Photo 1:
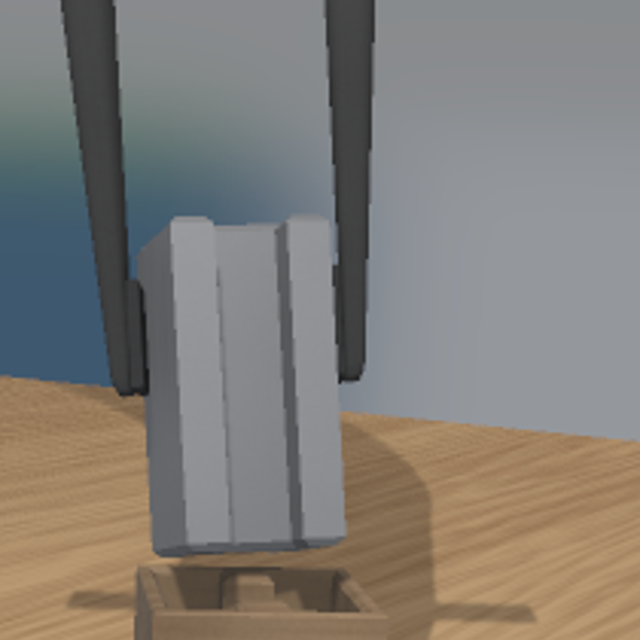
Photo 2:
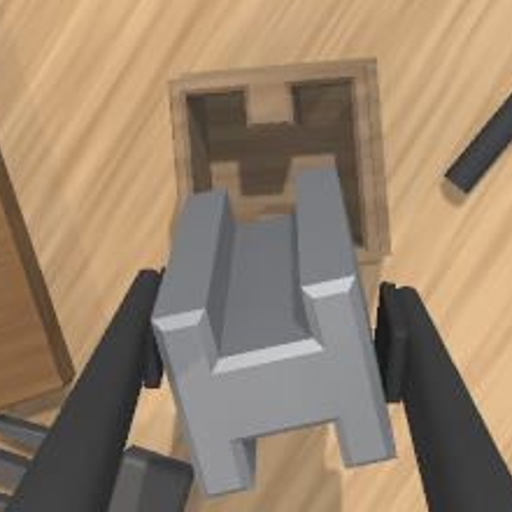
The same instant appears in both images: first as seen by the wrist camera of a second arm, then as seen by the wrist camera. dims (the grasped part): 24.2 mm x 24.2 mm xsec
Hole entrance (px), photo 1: (255, 588)
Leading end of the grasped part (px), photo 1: (246, 551)
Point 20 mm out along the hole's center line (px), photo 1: (262, 454)
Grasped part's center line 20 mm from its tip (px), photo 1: (239, 421)
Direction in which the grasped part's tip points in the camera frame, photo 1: [0.05, 1.00, 0.02]
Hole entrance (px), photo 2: (273, 171)
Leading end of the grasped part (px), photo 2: (277, 246)
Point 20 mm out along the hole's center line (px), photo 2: (260, 180)
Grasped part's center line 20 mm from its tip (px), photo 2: (277, 295)
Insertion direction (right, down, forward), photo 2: [0.07, -0.03, 1.00]
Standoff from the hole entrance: 3.1 mm
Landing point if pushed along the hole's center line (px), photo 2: (279, 244)
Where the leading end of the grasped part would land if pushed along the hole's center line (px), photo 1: (245, 571)
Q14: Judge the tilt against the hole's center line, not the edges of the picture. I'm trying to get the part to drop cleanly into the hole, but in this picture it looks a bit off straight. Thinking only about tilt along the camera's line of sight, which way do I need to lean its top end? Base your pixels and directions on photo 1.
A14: Toward the camera
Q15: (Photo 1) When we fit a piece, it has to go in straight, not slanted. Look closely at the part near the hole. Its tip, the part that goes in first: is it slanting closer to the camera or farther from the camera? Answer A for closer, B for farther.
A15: A
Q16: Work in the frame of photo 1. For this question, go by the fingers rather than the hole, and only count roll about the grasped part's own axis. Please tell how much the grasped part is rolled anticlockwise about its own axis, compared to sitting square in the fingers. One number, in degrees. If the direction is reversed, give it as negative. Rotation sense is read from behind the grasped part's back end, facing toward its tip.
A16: 17.5
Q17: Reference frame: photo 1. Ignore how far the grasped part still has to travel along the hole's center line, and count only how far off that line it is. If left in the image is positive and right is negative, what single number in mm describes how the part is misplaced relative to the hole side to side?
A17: +1.7 mm
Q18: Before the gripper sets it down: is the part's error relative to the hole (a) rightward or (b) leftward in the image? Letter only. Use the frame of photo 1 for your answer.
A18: b
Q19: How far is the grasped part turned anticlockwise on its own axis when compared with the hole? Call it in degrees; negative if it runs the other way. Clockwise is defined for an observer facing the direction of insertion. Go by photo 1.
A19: 8.0
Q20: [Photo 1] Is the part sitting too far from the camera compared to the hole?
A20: Yes
